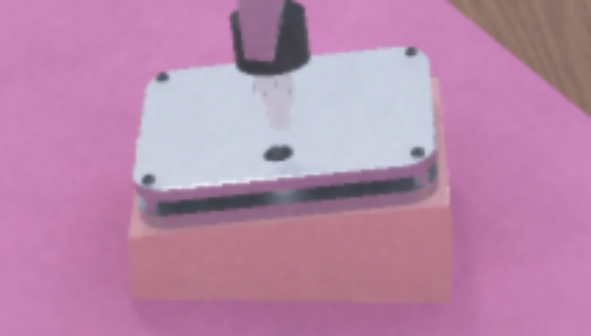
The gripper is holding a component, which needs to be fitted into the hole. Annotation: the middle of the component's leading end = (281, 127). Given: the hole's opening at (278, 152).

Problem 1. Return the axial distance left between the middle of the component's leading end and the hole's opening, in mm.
10 mm
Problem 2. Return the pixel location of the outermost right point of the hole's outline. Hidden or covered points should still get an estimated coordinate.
(293, 150)
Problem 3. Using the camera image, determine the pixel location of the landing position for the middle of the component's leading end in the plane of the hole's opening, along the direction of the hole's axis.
(286, 155)
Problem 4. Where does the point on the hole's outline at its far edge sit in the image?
(277, 145)
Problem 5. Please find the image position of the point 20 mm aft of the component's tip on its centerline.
(274, 68)
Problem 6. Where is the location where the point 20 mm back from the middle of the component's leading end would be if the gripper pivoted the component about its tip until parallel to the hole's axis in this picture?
(273, 71)
